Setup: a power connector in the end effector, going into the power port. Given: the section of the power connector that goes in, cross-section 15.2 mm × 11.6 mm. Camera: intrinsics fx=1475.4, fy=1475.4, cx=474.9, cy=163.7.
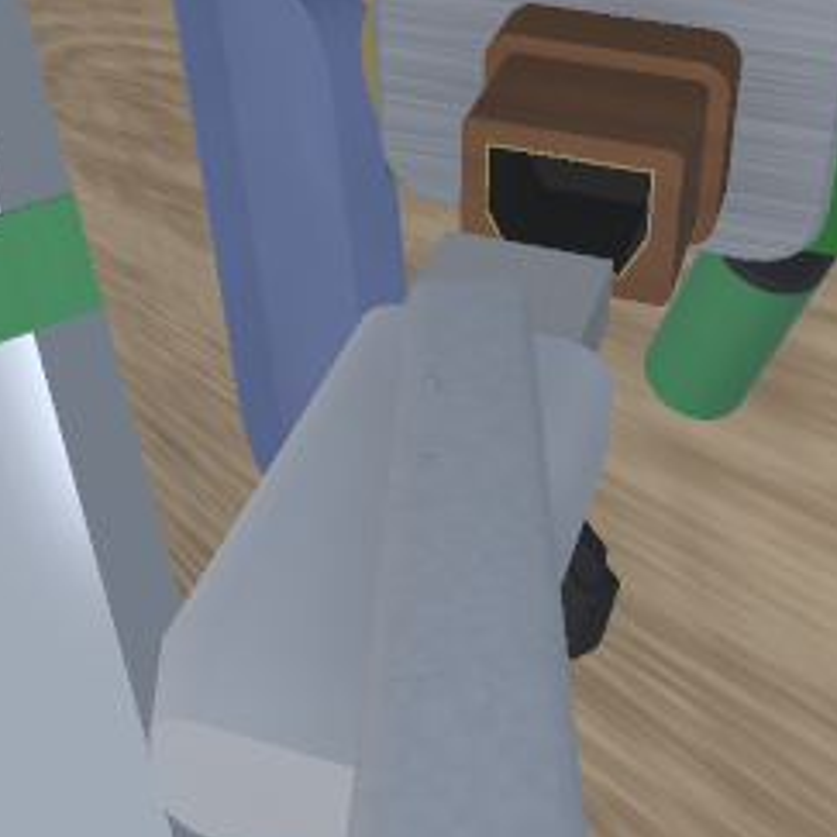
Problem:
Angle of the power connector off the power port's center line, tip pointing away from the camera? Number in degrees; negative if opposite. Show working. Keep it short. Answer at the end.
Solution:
If it were straight, the power connector would be seen about 40° from end-on
It's seen about 39° from end-on
Its rear end leans 40 - 39 = 1° towards the camera, so its tip points away from the camera
=> +1
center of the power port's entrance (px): x=566, y=213
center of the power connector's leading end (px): x=527, y=296
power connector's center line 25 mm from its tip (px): x=436, y=485
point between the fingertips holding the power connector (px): x=468, y=413
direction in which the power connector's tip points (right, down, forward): [0.30, -0.50, 0.81]
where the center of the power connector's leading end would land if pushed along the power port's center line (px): x=566, y=213
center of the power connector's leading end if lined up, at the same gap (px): x=527, y=296
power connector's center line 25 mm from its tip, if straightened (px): x=436, y=487
